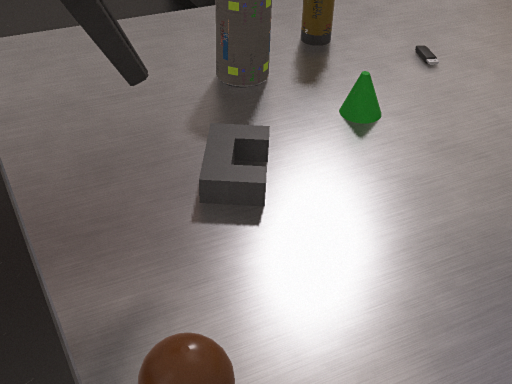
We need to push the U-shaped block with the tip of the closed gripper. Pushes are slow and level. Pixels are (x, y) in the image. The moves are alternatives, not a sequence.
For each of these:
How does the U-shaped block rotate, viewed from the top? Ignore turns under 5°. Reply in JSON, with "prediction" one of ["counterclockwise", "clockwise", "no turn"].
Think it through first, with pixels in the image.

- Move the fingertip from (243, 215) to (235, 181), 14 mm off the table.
Center of mass: (231, 162)
The line of the push goes through the center of mass.
That leaves almost no lever to turn it.
Answer: {"prediction": "no turn"}

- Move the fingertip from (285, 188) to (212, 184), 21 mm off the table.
Center of mass: (231, 162)
Looking along the push, its line passes 50 mm left of the center of mass.
Pushing on the left turns it clockwise.
Answer: {"prediction": "clockwise"}

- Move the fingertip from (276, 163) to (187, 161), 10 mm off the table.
Center of mass: (231, 162)
Looking along the push, its line passes 6 mm right of the center of mass.
Pushing on the right turns it counterclockwise.
Answer: {"prediction": "counterclockwise"}

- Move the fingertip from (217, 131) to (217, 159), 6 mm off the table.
Center of mass: (231, 162)
Looking along the push, its line passes 13 mm right of the center of mass.
Pushing on the right turns it counterclockwise.
Answer: {"prediction": "counterclockwise"}

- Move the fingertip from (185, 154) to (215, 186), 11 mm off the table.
Center of mass: (231, 162)
Looking along the push, its line passes 32 mm right of the center of mass.
Pushing on the right turns it counterclockwise.
Answer: {"prediction": "counterclockwise"}
